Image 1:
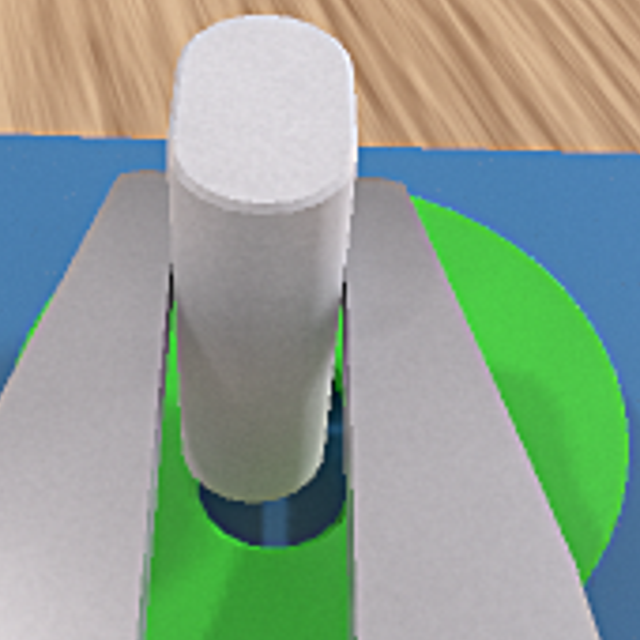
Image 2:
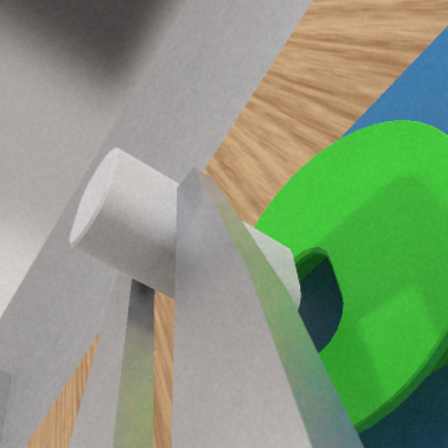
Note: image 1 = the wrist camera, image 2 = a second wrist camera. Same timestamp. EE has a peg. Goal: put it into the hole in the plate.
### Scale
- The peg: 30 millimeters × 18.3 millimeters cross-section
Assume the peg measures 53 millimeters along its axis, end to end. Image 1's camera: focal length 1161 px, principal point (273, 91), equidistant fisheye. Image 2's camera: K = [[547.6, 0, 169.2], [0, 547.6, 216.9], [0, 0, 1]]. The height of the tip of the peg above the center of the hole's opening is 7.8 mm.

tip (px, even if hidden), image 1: (254, 407)
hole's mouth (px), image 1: (273, 441)
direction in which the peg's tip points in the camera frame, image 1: [-0.03, 0.77, 0.64]
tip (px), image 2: (274, 293)
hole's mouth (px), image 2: (305, 300)
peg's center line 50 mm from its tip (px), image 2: (105, 200)
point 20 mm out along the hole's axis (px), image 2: (243, 268)
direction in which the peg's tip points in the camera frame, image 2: [0.83, 0.47, 0.30]
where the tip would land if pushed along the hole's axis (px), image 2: (297, 305)
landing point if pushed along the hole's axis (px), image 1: (253, 437)

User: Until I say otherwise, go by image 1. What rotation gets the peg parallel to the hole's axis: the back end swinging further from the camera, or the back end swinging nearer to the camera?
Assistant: nearer

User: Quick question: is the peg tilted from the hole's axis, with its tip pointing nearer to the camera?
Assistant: yes

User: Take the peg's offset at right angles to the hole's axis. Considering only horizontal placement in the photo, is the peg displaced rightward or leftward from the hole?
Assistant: It's displaced leftward.

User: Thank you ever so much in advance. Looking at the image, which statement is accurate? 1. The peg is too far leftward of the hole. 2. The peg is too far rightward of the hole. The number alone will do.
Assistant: 1
